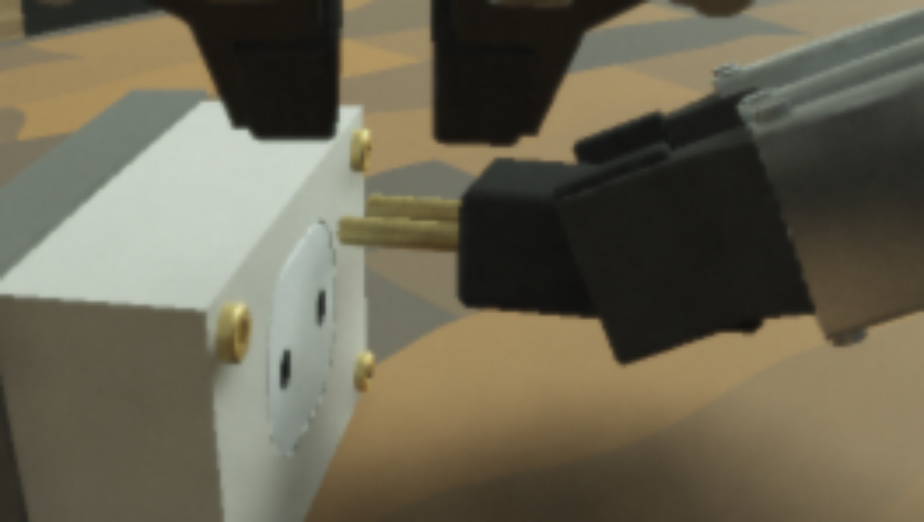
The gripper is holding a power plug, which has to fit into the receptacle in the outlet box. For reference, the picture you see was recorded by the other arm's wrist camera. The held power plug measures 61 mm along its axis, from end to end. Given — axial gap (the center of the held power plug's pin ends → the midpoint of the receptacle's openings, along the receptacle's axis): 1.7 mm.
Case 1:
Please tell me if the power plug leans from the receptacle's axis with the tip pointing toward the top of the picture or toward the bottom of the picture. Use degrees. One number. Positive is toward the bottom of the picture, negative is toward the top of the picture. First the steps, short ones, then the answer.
Tip at (354, 218)
30 mm back along its center line: (550, 232)
If it were straight, that would be at (550, 235)
The difference has a component of 3.0 px toward the top of the picture
At about 6.66 px/mm, that's 3.0 / 6.66 = 0.5 mm
Its back end leans asin(0.5 / 30) = 1° that way, so its tip points toward the bottom of the picture
Answer: +1

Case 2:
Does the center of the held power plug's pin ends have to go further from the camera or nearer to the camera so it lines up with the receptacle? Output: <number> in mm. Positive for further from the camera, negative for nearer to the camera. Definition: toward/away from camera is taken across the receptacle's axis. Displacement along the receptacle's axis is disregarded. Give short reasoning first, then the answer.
Tip at (354, 218), receptacle at (304, 337)
Gap along the axis ≈ 1.7 mm
Pushed straight in, it lands at (343, 217)
Its miss has a component of 29.4 px further from the camera
Scale that way ≈ 1.62 px/mm
Offset = 29.4 / 1.62 = 18.1 mm
Answer: -18.1

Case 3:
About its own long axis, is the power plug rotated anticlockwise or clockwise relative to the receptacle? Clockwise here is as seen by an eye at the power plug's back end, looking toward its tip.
Clockwise
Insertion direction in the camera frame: [-0.97, -0.12, 0.22]
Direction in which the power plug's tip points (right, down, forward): [-0.97, -0.10, 0.22]
